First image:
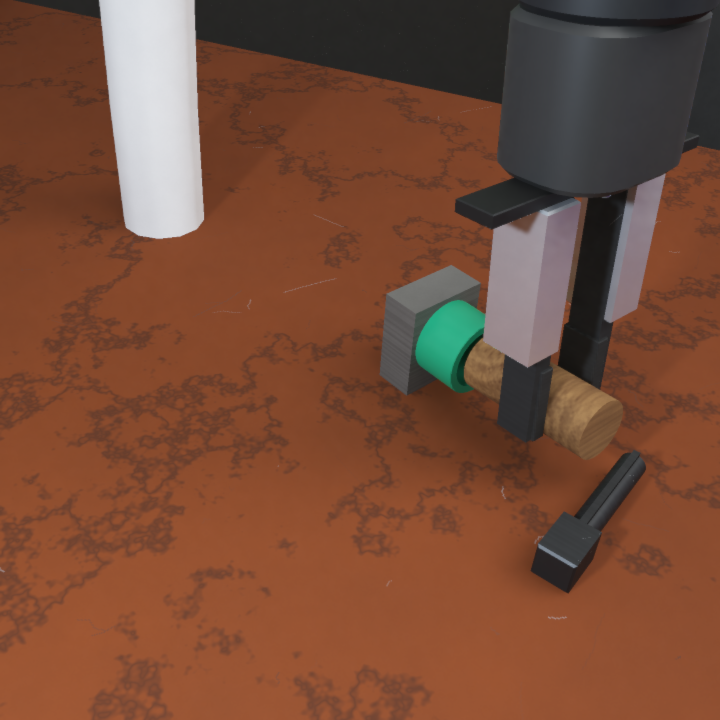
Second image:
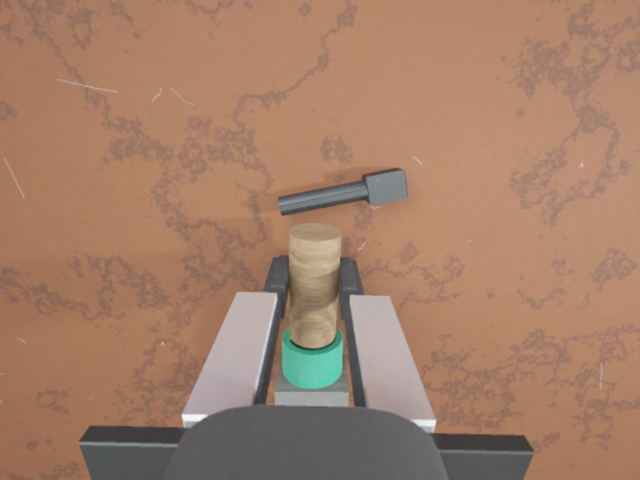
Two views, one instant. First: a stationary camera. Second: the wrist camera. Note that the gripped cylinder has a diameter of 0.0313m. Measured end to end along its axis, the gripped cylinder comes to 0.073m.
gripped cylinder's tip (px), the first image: [485, 359]
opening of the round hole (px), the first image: [479, 358]
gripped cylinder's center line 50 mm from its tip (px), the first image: [561, 406]
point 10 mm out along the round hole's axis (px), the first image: [493, 368]
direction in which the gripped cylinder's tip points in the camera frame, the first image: [-0.63, -0.44, 0.64]
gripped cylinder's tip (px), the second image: [312, 332]
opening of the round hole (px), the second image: [312, 335]
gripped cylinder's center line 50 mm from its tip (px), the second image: [314, 266]
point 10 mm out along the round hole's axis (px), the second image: [312, 323]
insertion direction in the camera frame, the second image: [-0.01, 0.96, 0.30]
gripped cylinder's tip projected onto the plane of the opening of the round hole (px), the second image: [312, 337]
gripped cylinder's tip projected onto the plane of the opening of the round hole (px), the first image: [479, 355]

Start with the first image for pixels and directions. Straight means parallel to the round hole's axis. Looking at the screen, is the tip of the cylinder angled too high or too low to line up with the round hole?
Too low

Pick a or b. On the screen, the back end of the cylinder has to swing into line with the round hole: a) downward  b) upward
a

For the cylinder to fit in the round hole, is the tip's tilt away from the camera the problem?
Yes

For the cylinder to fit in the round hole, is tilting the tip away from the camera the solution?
No

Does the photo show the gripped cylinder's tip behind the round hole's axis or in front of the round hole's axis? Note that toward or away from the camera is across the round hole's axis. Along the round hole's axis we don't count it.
in front

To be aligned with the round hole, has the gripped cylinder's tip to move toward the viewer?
no
